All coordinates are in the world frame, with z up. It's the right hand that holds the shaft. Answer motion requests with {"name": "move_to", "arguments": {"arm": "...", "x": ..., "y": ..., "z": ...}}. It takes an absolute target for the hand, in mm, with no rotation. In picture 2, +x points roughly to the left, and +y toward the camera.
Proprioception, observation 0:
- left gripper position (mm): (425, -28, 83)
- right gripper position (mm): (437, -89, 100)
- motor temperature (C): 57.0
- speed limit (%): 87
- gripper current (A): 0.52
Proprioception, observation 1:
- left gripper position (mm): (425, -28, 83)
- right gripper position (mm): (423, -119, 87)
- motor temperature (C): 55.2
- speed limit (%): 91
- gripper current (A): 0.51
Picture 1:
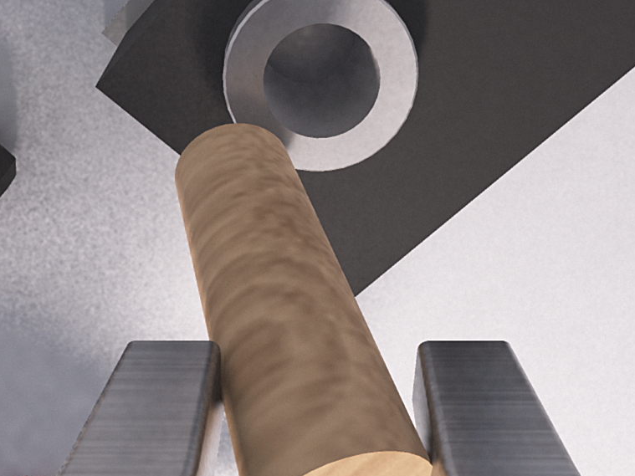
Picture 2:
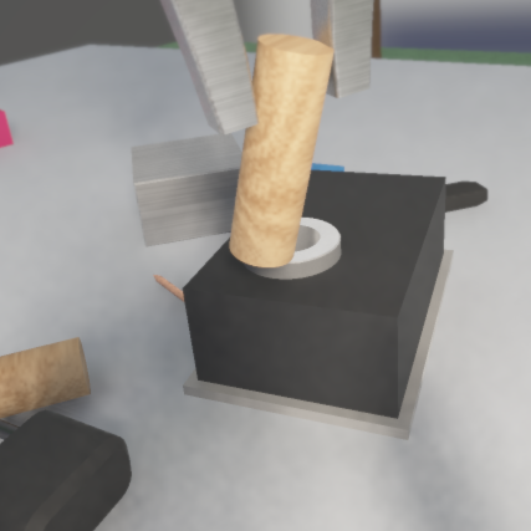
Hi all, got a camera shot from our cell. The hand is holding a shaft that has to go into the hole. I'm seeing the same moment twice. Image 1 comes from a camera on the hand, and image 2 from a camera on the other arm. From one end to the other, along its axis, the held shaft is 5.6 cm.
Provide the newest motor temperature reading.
55.2 C
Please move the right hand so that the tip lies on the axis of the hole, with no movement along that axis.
{"name": "move_to", "arguments": {"arm": "right", "x": 416, "y": -136, "z": 87}}
